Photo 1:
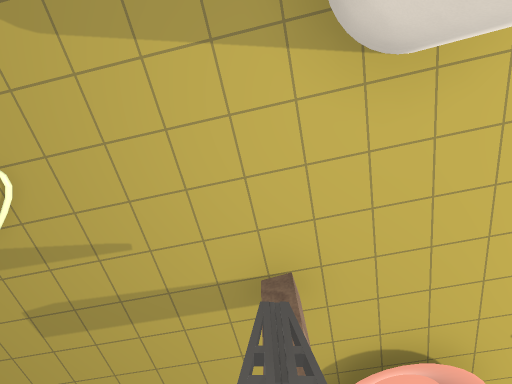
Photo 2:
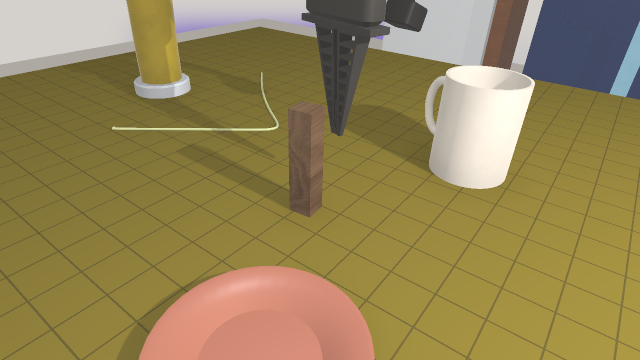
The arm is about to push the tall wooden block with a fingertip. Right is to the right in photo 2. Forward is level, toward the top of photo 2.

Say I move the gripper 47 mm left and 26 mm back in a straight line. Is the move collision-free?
No.
